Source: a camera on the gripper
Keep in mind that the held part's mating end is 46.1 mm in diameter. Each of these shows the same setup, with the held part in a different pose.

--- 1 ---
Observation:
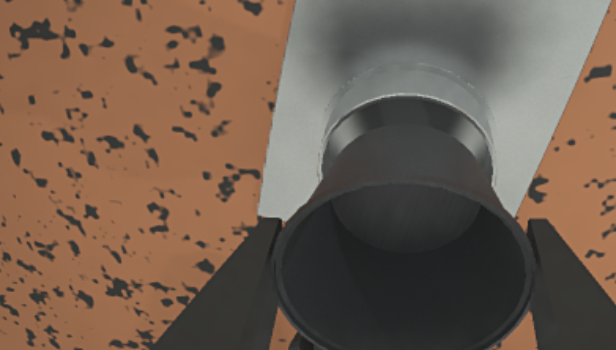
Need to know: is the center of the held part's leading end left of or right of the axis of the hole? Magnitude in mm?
0.0 mm
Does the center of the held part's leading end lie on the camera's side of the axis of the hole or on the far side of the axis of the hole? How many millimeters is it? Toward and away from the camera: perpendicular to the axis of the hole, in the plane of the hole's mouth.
0.0 mm

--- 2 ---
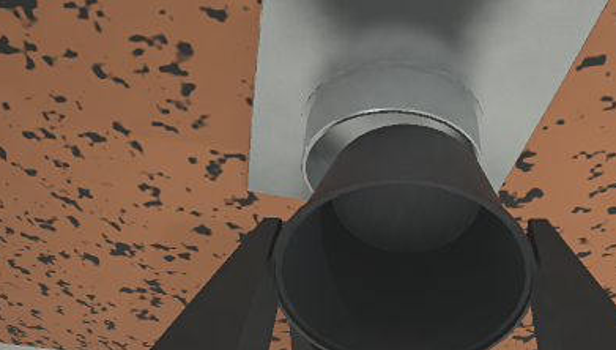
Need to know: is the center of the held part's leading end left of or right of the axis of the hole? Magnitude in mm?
Right, 4.2 mm
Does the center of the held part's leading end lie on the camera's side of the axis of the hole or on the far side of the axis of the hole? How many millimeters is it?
Camera's side, 1.7 mm

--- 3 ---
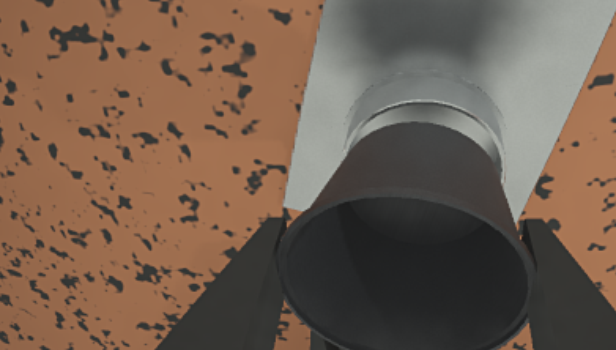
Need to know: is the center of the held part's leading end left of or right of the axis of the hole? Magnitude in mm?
Left, 0.8 mm
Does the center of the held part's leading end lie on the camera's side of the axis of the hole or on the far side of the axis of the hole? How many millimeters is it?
Camera's side, 11.2 mm
